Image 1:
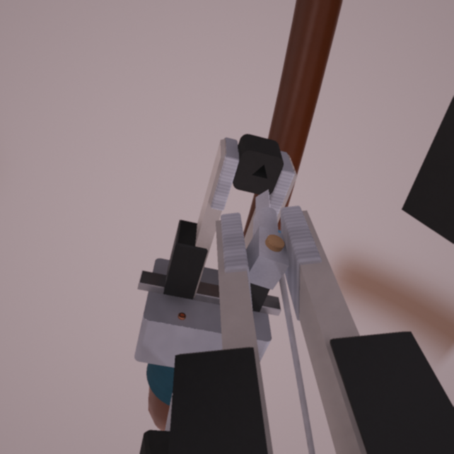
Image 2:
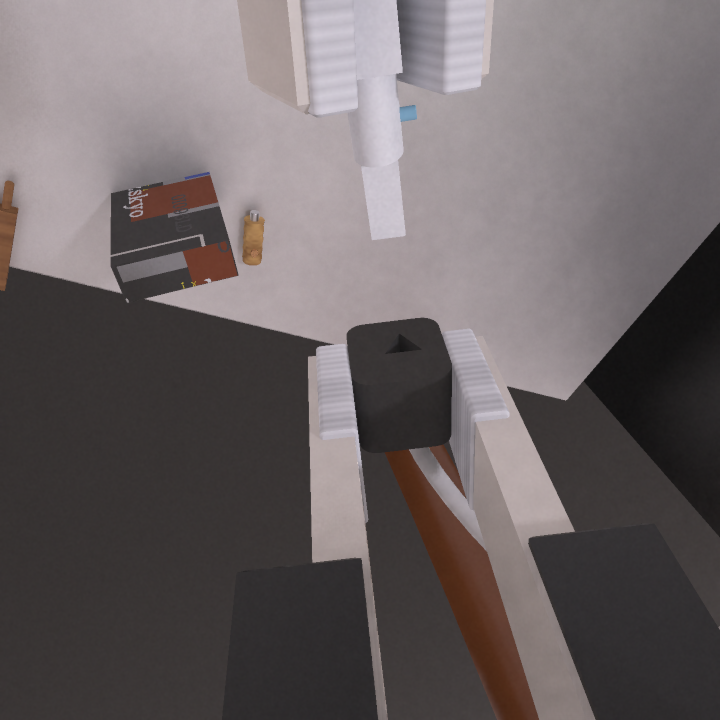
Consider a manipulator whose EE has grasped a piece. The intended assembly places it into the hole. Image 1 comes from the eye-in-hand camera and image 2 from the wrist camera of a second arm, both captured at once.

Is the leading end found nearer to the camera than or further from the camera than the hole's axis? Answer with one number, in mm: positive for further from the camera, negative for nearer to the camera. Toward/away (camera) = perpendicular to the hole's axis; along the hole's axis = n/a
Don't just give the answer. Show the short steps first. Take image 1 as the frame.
Image 1: leading end at (264, 196), hole at (261, 172)
Image 2: leading end at (388, 233), hole at (402, 345)
Let g be the gap along the axis, d the offset away from image 1's camera, and s the offset to the right in image 1
s ≈ -0.1 mm
In image 1 it looks 10.0 mm out along the axis: 0.48 g + 0.88 d = 10.0
In image 2 it looks 22.0 mm out along the axis: 0.81 g - 0.5 d + 0.32 s = 22.0
Solving: g = 25.6 mm, d = -2.6 mm
Answer: -2.6
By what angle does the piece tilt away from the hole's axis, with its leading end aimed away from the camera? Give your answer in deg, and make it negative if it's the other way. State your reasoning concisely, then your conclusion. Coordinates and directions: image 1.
Leading end at (264, 196)
30 mm back along its center line: (265, 241)
If it were straight, that would be at (271, 239)
The difference has a component of 1.5 px further from the camera
At about 2.13 px/mm, that's 1.5 / 2.13 = 0.7 mm
Its back end leans asin(0.7 / 30) = 1° that way, so its leading end points nearer to the camera
Answer: -1
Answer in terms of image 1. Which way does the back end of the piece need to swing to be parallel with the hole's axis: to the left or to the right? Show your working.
Leading end at (264, 196)
30 mm back along its center line: (265, 241)
If it were straight, that would be at (271, 239)
The difference has a component of 6.6 px to the left
At about 2.76 px/mm, that's 6.6 / 2.76 = 2.4 mm
Its back end leans asin(2.4 / 30) = 5° that way, so its leading end points to the right
Answer: Right
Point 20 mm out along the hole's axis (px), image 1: (264, 194)
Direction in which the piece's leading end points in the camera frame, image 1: [0.09, -0.62, 0.78]
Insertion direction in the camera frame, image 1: [0.01, -0.59, 0.81]
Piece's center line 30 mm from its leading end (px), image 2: (368, 71)
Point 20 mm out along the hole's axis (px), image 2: (397, 264)
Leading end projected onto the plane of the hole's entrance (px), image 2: (394, 339)
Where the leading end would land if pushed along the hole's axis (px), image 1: (260, 168)
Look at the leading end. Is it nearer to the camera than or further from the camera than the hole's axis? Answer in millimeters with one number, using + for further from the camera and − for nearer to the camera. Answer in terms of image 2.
2.2
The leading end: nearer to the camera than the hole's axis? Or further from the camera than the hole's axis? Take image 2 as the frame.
Further
